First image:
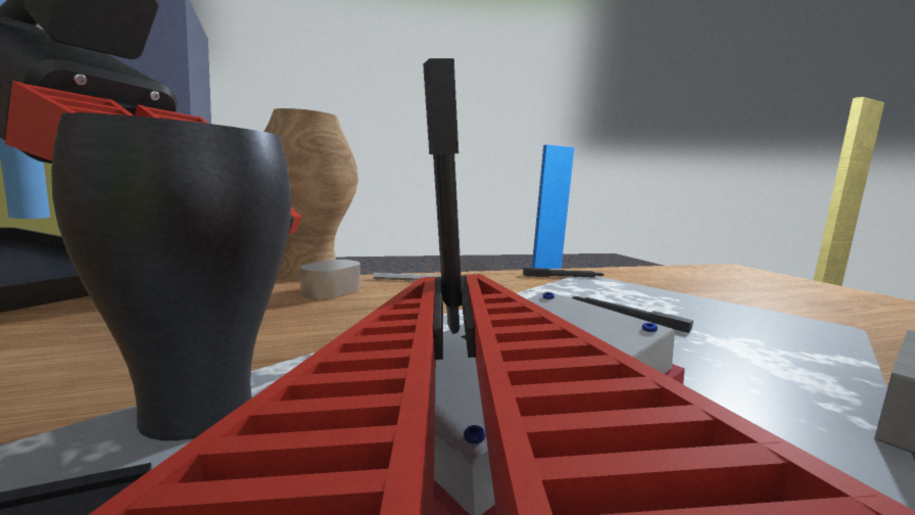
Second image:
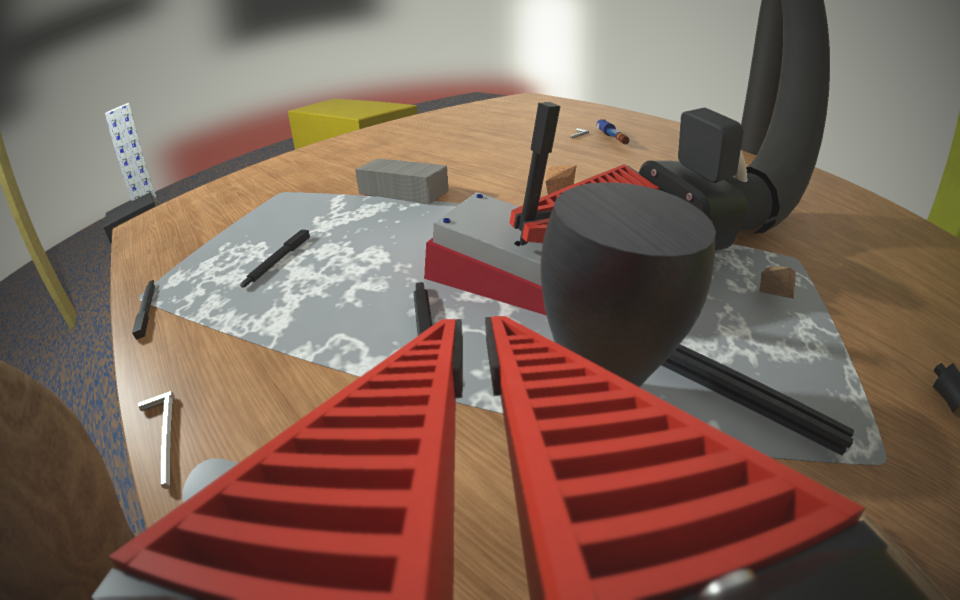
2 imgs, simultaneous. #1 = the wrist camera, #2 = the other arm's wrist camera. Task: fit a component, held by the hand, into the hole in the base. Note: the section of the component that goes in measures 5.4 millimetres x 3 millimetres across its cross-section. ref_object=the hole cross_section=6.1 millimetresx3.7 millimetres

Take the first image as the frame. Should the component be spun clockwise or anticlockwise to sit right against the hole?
anticlockwise
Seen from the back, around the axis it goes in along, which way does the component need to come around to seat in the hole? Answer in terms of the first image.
Counterclockwise
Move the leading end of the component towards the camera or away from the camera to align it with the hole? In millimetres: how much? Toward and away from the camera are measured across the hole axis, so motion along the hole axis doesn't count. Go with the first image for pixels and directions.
away, 0.1 mm
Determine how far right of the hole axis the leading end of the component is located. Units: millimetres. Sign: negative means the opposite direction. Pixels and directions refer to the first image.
-5.0
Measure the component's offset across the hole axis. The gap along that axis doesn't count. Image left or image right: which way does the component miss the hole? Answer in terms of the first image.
Image left
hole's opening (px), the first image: [470, 337]
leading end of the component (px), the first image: [454, 331]
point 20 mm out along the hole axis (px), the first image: [467, 278]
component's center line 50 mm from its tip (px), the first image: [444, 171]
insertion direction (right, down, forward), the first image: [0.05, 0.96, 0.27]
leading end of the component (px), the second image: [523, 244]
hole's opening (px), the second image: [518, 243]
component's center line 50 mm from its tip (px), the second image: [539, 160]
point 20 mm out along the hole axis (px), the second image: [523, 212]
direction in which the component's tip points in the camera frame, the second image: [-0.10, 0.75, 0.66]
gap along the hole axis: 2.6 mm
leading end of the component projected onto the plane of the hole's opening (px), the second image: [522, 248]
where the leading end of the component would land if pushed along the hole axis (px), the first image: [454, 339]
